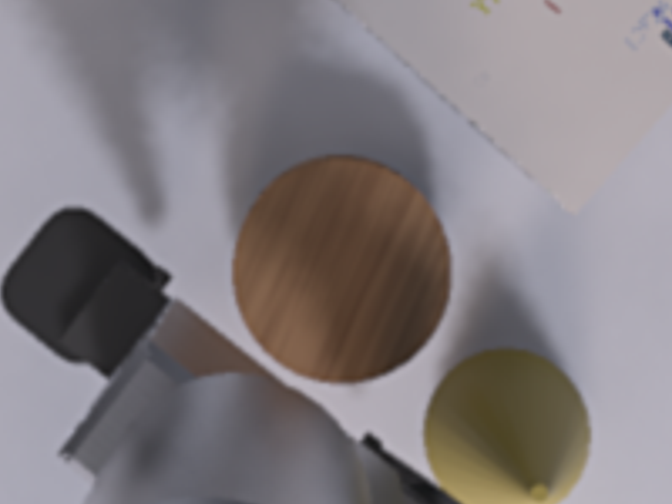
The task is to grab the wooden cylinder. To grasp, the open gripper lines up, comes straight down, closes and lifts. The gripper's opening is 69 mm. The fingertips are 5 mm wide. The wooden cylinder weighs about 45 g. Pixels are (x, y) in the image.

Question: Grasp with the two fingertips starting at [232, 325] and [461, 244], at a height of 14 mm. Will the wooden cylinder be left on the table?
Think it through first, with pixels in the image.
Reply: Way in: clear.
The fingers overlap it by 12 mm from their tips.
Width at the pads: 59 mm
Once gripped, the pads press on it about 5° from head-on.
Weight: about 45 g
Center of mass: [341, 264], 6 mm horizontally from the middle of where it's gripped
The pads can hold that.
Answer: No
